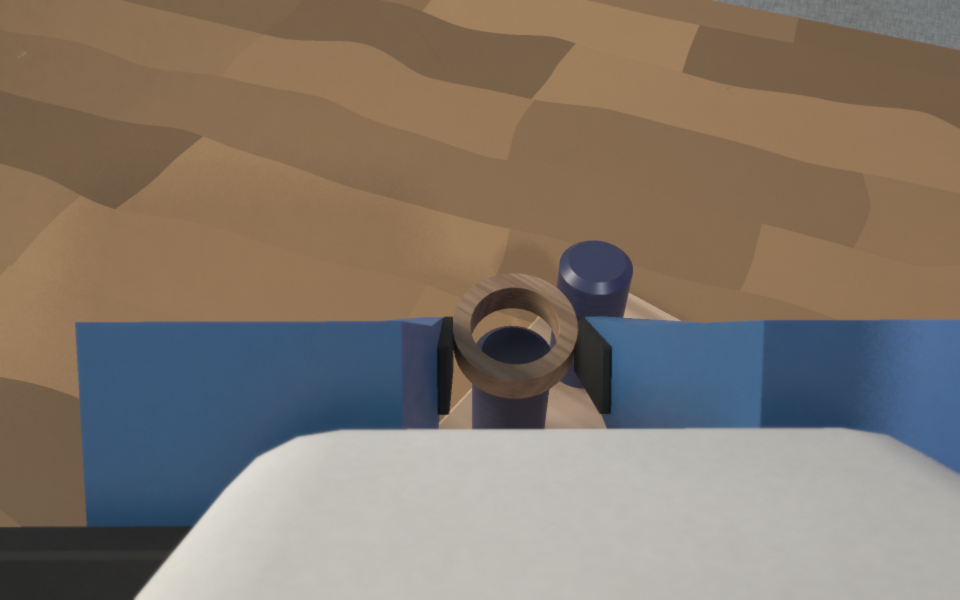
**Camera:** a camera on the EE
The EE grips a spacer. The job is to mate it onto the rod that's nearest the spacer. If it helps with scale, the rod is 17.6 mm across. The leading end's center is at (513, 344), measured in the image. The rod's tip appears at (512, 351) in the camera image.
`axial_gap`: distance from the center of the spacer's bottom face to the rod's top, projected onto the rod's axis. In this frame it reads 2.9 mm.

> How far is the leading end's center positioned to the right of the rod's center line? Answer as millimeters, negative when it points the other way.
0.0
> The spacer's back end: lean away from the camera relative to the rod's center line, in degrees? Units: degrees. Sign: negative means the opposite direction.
-8
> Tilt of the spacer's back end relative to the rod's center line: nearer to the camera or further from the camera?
nearer
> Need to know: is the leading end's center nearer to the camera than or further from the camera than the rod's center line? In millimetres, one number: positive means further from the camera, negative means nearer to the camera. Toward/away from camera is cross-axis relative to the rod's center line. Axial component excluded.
-0.4
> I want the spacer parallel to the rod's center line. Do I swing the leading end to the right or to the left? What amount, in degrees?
1 degree right
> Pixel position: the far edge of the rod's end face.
(514, 327)
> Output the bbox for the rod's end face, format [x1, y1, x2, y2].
[481, 327, 544, 377]
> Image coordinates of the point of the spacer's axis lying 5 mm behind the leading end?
(514, 333)
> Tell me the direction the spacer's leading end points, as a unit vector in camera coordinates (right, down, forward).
[0.00, 0.54, 0.84]
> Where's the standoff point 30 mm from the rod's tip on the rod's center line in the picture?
(518, 256)
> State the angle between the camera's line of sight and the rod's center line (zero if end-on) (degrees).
37
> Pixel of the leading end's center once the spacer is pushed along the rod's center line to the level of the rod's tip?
(512, 353)
